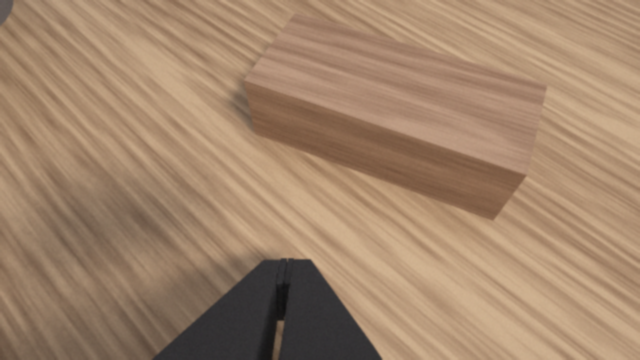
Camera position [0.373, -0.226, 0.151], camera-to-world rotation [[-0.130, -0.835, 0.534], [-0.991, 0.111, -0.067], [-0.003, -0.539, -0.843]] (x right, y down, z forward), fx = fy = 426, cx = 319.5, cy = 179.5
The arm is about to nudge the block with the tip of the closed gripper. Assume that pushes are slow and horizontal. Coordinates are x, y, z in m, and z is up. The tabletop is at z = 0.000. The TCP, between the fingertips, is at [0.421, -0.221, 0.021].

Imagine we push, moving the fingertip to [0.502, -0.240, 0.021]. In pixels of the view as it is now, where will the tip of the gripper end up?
[314, 85]

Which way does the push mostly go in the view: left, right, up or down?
up

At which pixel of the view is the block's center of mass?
[389, 110]

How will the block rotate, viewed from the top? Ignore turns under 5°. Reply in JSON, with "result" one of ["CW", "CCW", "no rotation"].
{"result": "CW"}
